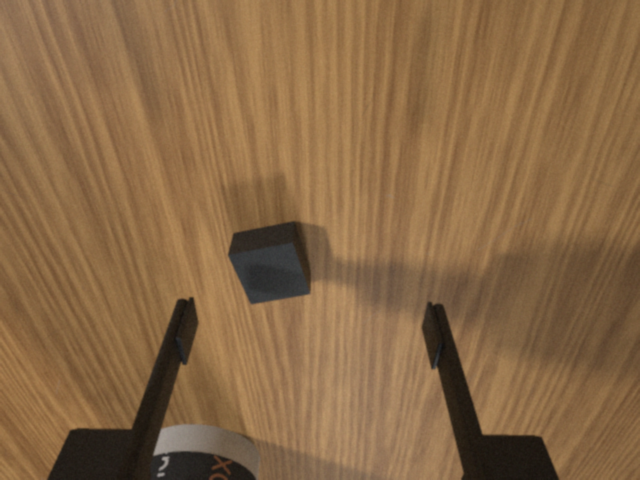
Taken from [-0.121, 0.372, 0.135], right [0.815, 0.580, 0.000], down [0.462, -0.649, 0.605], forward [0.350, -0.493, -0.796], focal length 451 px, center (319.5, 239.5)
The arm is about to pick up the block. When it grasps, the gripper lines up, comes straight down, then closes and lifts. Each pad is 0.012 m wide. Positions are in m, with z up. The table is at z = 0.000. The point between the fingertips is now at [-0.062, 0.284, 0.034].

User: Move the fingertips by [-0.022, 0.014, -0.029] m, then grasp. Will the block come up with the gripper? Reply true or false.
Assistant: false

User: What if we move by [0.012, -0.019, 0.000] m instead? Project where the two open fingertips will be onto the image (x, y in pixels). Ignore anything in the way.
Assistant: [202, 355] and [410, 358]

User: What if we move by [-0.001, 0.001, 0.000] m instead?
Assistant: [194, 307] and [423, 311]

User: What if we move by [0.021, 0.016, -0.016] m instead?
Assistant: [282, 275] and [492, 279]

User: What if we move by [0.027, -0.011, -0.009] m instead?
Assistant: [255, 338] and [452, 341]

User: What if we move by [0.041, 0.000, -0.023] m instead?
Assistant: [304, 309] and [489, 312]

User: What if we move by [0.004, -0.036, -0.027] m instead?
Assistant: [180, 315] and [357, 319]
